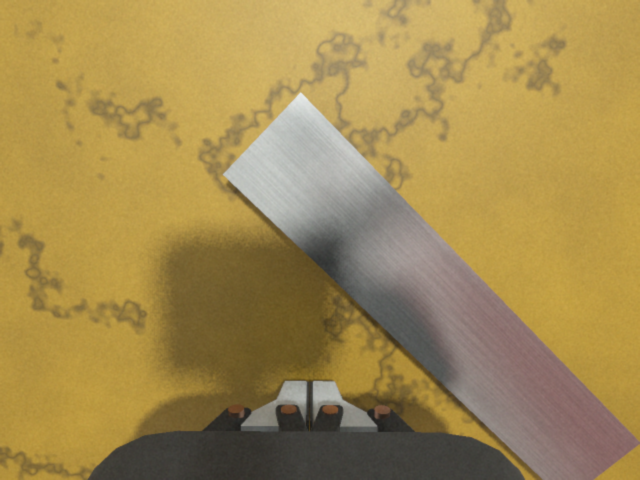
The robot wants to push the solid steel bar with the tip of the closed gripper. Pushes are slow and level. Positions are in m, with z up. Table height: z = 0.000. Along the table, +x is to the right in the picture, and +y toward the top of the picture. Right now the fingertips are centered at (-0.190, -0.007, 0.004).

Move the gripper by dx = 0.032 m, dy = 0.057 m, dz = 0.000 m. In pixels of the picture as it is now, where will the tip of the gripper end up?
(410, 243)

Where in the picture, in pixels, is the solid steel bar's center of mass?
(440, 308)

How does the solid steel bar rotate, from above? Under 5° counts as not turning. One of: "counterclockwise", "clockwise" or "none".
clockwise
